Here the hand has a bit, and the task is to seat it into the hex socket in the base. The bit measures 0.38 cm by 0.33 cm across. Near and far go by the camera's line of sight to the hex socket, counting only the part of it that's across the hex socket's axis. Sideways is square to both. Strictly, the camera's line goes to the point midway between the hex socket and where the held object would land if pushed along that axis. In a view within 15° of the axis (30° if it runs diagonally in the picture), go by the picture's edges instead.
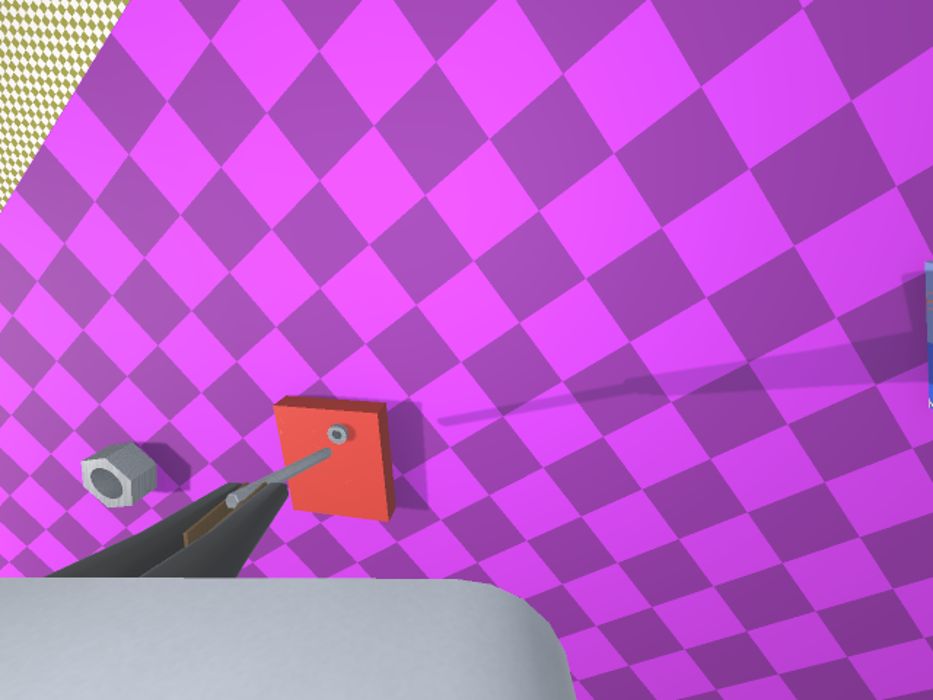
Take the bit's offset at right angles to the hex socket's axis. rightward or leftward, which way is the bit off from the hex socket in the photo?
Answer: rightward
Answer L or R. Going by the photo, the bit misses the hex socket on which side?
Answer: R
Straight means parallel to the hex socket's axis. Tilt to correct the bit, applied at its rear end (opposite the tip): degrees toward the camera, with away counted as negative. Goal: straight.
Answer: -17°
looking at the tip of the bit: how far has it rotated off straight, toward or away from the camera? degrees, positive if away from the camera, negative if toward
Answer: +17°
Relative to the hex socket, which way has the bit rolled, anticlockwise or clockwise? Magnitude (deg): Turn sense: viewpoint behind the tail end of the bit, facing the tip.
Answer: Hard to tell from this view: probably between 30° clockwise and 13° anticlockwise. A closer look or another angle would help.
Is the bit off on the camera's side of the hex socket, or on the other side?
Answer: the camera's side
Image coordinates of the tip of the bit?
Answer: (327, 452)
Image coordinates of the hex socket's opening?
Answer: (336, 435)
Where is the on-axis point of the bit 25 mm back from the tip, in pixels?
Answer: (289, 471)
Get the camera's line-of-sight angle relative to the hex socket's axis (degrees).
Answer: 42
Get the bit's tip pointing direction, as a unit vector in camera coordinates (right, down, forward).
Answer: [0.14, 0.00, 0.99]
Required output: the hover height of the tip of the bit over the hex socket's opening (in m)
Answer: 0.0114
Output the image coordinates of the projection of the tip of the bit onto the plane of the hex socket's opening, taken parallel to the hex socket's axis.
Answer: (342, 435)
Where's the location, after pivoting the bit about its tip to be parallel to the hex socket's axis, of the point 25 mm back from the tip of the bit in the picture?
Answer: (287, 498)
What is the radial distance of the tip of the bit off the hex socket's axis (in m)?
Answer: 0.0023
